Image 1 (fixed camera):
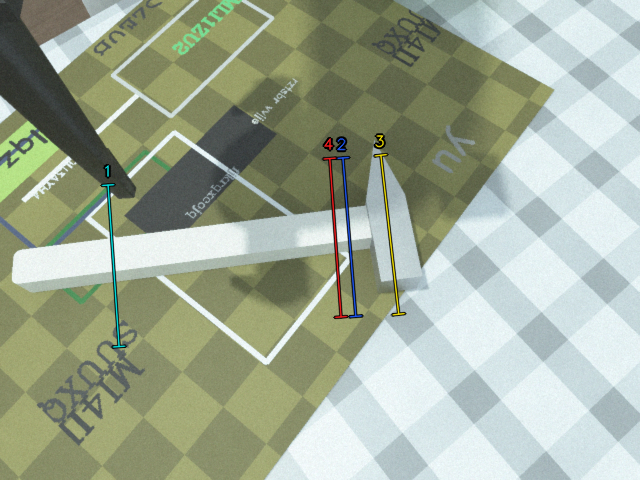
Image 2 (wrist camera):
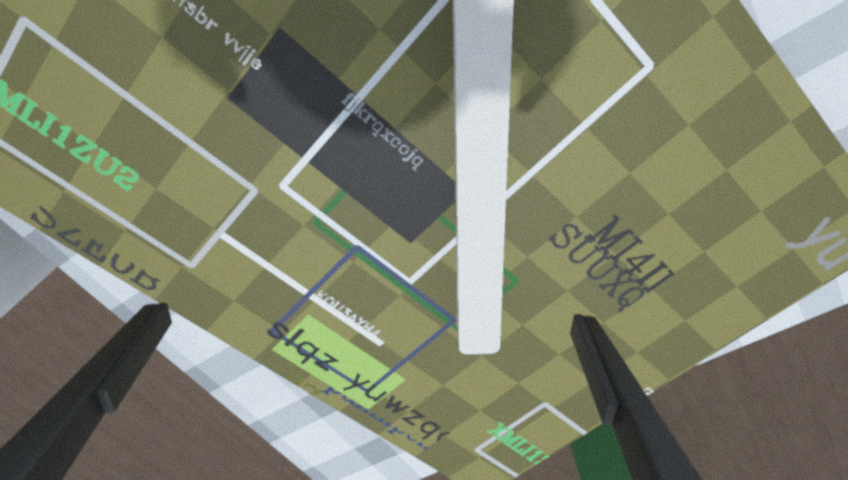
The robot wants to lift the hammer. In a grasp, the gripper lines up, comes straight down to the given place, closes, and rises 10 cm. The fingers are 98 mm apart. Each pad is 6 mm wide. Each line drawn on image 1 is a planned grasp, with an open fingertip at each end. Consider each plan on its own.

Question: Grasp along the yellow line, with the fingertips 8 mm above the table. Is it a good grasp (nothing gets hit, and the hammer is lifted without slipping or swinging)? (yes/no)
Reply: no

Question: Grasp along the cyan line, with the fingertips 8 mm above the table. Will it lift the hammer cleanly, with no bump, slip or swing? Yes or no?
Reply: No
